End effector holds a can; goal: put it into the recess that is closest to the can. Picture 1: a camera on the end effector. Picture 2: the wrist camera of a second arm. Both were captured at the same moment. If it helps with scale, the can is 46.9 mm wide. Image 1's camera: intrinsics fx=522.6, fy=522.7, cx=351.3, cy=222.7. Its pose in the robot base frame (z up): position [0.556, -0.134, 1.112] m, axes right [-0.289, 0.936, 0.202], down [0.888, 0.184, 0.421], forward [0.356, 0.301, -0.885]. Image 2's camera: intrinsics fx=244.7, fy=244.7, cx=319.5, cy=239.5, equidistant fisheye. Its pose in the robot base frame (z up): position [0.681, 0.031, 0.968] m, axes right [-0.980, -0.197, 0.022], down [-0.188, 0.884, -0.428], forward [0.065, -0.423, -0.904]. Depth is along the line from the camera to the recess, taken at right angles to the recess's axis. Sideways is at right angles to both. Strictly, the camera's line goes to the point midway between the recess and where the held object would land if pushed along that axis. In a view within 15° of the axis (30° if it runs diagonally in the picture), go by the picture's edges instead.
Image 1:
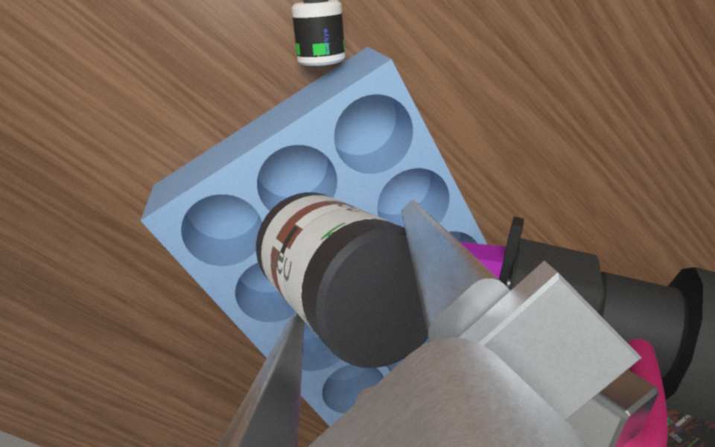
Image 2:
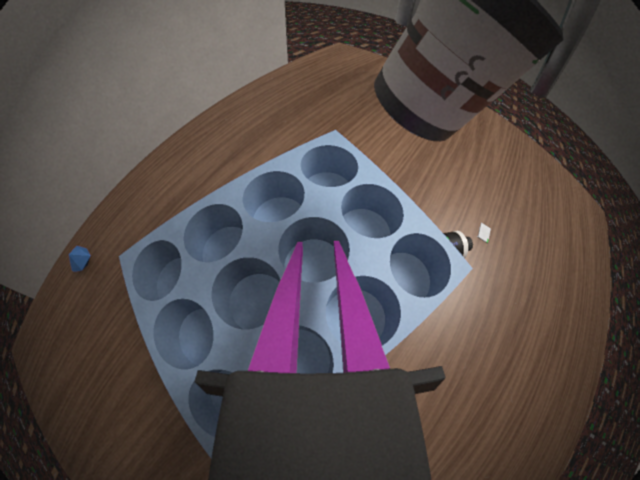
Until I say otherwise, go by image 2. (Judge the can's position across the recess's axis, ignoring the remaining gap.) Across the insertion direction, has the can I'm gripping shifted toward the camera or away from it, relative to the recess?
It has shifted away from the camera.
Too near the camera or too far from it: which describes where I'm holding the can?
Too far from it.
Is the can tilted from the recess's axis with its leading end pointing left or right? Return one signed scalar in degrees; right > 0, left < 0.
-17
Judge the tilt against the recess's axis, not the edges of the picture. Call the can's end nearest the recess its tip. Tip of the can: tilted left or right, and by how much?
Left by 17°
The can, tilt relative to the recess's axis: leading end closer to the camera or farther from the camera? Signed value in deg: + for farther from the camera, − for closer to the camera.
5
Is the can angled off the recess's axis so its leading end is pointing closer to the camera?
No
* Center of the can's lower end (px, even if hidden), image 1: [306, 243]
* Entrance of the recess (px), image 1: [297, 183]
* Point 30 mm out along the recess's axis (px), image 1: [303, 202]
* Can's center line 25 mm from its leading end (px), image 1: [326, 257]
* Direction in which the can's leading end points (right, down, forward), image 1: [-0.41, -0.20, 0.89]
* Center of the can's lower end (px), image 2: [414, 105]
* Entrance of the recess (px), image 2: [373, 209]
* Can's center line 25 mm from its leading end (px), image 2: [442, 72]
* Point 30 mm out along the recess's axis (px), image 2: [382, 184]
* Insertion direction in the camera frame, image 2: [-0.02, 0.43, 0.90]
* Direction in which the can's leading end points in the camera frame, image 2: [-0.25, 0.23, 0.94]
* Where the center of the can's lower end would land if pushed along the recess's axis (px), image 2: [378, 202]
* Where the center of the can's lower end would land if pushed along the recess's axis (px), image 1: [287, 175]
